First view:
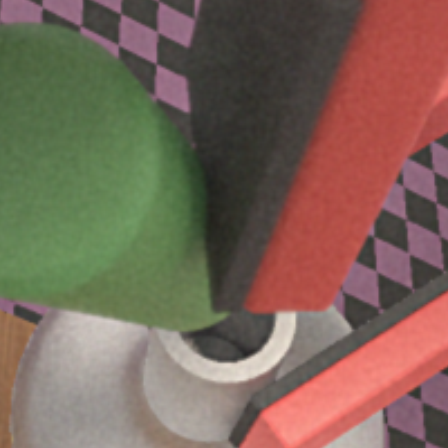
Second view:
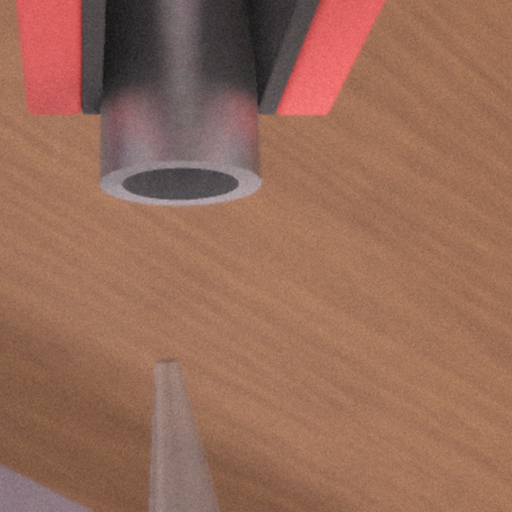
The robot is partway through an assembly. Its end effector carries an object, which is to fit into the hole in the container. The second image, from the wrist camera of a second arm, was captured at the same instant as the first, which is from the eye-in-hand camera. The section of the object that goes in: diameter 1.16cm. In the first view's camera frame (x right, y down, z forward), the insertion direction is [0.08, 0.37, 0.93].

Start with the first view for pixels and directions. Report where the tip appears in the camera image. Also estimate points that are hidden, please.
[209, 270]

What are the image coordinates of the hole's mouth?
[224, 314]

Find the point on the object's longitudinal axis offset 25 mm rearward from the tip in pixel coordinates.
[185, 256]

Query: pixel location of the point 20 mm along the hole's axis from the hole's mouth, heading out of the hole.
[240, 259]

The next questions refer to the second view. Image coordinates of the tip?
[167, 360]

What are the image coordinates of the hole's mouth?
[180, 184]

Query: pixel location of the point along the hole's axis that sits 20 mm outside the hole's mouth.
[184, 388]

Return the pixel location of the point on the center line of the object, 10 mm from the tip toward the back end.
[179, 465]

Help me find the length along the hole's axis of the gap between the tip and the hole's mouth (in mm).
17.1

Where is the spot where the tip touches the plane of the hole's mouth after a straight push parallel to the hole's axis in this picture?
[164, 191]

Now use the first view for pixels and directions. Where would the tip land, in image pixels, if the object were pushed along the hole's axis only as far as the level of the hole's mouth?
[198, 317]

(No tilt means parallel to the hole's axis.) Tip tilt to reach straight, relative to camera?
18° toward the camera.

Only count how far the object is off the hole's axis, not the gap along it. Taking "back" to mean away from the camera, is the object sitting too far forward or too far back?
too far forward

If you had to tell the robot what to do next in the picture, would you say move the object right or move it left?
I'd say move it right.

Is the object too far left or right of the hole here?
left

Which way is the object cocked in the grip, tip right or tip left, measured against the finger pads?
Right

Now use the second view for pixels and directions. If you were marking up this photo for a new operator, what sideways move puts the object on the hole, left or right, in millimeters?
Right, 1.7 mm

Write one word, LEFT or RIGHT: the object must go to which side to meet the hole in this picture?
RIGHT
